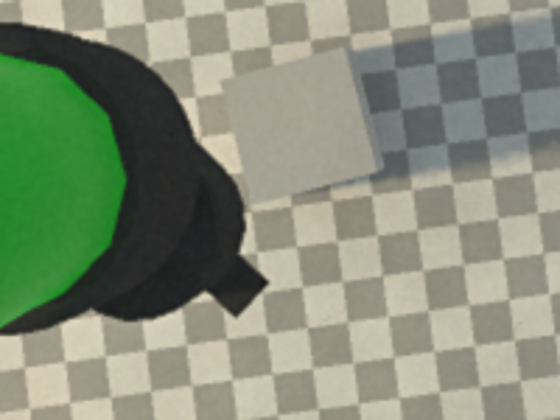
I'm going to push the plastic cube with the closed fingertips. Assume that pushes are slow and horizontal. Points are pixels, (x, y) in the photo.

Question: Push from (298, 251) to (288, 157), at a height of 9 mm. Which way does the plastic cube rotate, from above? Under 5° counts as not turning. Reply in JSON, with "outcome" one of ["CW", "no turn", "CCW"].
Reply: {"outcome": "CW"}
